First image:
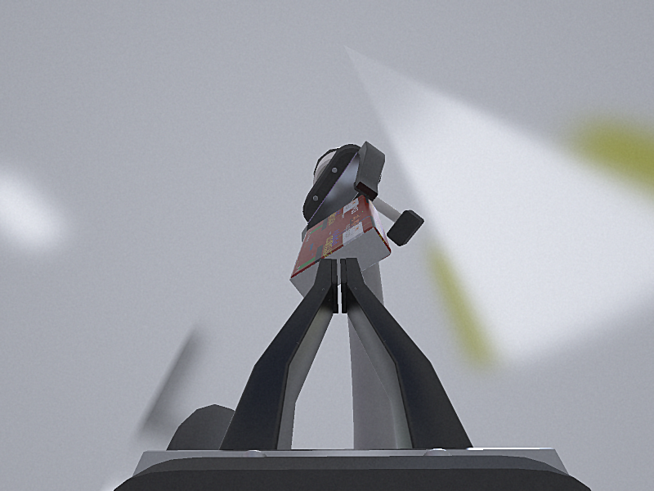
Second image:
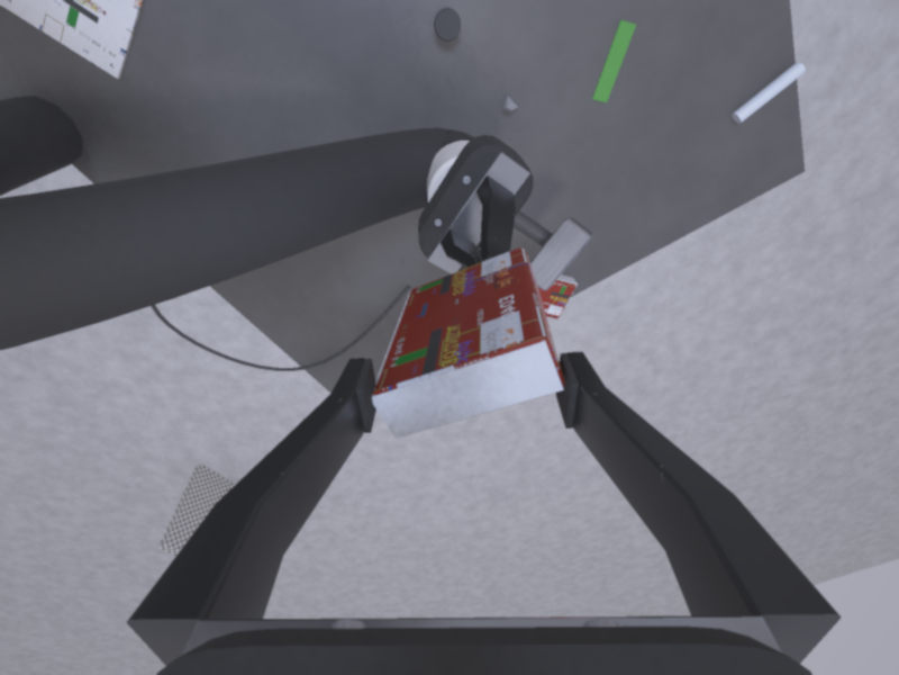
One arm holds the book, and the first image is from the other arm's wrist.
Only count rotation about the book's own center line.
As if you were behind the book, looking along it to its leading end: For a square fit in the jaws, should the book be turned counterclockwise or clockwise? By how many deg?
clockwise, 21°
